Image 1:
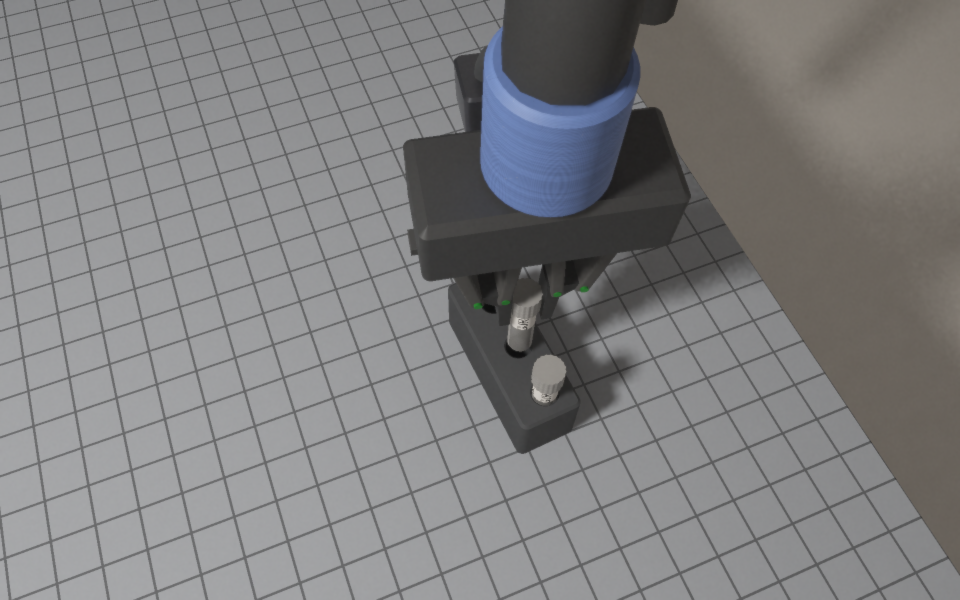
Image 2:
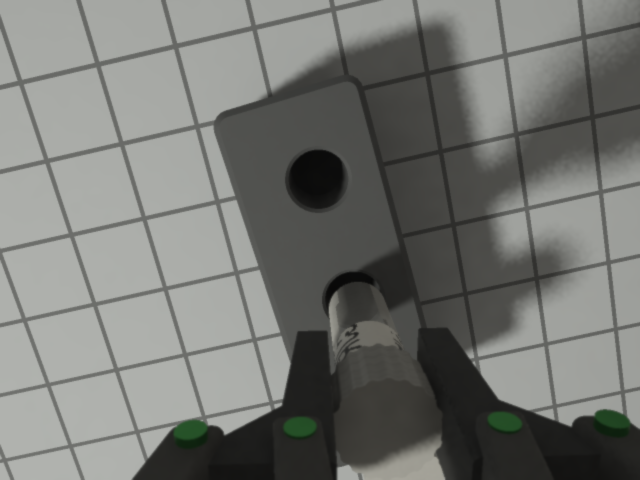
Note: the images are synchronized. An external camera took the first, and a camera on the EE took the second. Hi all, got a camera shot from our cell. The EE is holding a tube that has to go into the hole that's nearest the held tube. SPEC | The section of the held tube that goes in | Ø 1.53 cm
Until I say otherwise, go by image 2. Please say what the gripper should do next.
It's lined up and straight, so guide it straight in.
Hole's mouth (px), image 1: (518, 345)
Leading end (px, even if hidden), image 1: (519, 340)
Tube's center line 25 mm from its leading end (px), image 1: (522, 321)
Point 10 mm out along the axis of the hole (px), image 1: (519, 338)
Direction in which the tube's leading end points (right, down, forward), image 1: [-0.02, 0.49, 0.87]
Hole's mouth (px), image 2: (353, 299)
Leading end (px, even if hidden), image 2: (357, 307)
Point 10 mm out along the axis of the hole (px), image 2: (356, 312)
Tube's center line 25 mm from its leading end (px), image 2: (366, 345)
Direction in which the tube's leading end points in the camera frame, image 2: [-0.02, -0.23, 0.97]
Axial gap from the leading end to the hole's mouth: 6.7 mm
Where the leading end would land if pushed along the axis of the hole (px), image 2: (355, 299)
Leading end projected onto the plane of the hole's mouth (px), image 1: (519, 345)
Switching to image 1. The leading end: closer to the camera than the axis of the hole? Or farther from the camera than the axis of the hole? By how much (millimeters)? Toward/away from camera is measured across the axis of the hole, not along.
0.1 mm farther
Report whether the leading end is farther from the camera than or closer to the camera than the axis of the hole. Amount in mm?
0.1 mm farther
